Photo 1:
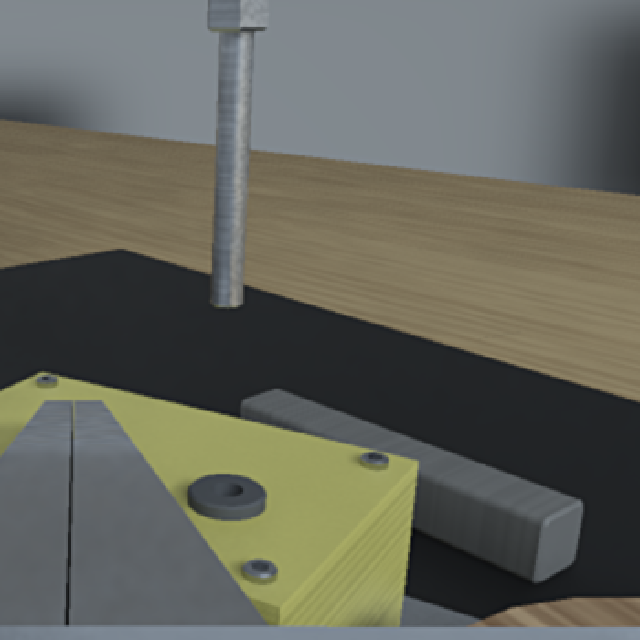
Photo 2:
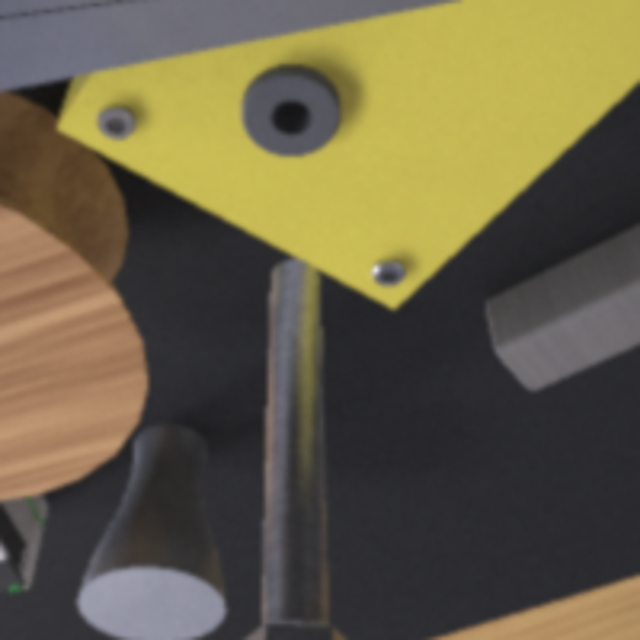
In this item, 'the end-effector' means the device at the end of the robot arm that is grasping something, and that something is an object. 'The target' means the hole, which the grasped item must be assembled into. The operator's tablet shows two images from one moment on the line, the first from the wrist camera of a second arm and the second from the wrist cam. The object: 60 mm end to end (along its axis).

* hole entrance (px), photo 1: [227, 489]
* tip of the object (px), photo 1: [226, 303]
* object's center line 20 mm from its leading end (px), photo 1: [231, 163]
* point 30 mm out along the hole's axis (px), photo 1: [234, 301]
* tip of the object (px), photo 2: [295, 275]
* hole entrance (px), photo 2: [291, 117]
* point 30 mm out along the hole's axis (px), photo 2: [290, 287]
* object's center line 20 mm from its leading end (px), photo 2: [295, 442]
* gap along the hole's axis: 29.5 mm
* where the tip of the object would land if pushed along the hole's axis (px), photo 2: [295, 110]
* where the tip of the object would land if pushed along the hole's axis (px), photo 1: [219, 487]
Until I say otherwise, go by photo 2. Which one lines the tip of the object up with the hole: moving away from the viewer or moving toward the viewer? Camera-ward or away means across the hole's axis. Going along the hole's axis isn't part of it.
away
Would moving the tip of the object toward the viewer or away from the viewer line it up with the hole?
away
